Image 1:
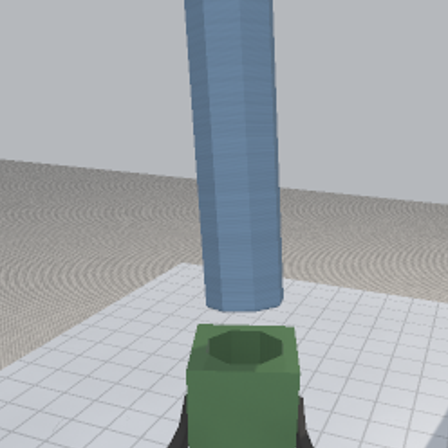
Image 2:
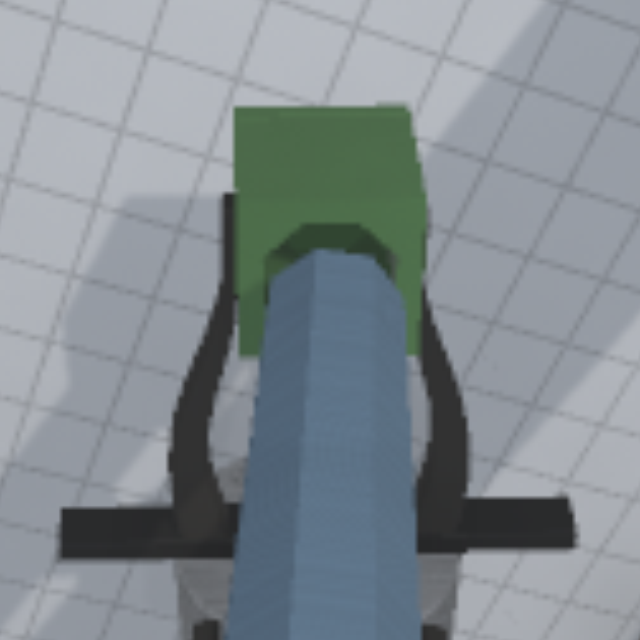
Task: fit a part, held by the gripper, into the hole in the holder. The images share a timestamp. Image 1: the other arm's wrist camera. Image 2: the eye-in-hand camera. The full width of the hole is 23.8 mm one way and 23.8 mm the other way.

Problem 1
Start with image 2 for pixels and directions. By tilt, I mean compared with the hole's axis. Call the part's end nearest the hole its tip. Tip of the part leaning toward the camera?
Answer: No
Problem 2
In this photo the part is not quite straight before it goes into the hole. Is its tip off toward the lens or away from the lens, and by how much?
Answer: Away from the lens, 10°
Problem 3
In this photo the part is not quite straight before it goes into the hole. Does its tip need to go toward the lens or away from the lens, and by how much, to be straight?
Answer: Toward the lens, 10°
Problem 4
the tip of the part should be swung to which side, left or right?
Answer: left
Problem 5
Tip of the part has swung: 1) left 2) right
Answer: 2
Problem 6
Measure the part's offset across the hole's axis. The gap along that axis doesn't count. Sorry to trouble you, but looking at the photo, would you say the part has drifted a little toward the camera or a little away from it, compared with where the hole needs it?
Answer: toward
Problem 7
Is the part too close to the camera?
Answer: Yes.
